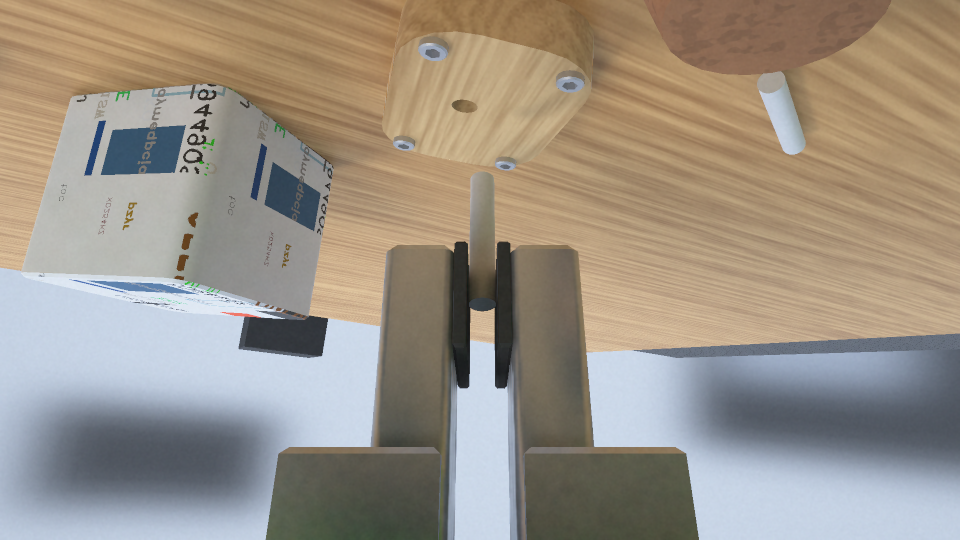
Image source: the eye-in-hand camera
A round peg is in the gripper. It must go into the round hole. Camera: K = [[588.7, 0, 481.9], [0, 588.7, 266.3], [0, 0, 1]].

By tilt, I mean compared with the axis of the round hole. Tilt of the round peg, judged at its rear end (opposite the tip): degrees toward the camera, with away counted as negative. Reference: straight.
21°

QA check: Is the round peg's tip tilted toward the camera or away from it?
The tip is tilted 21° away from the camera.

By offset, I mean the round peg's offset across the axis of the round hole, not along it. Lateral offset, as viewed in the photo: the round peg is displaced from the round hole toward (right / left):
Right

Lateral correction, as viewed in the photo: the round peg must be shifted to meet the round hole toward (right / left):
Left

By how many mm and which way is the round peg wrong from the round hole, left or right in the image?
5 mm right

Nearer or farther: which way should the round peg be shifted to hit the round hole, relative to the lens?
Nearer

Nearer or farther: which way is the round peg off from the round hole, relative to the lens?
Farther

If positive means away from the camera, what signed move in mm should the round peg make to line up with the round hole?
-6 mm

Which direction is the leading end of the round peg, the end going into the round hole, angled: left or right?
left

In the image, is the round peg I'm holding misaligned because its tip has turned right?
No
